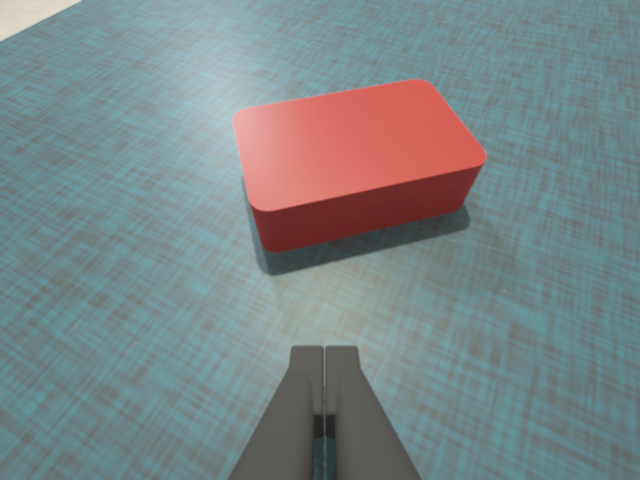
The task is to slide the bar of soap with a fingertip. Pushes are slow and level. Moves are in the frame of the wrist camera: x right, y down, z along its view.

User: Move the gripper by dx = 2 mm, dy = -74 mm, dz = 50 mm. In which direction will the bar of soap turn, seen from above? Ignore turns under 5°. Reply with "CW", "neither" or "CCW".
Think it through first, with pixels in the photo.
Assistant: The push goes from (324, 356) to (327, 145).
In the photo, it goes mostly up.
The center of mass is at (350, 159).
The push's line passes left of the center of mass.
Pushing up, left of the center of mass, turns it clockwise.
Answer: CW
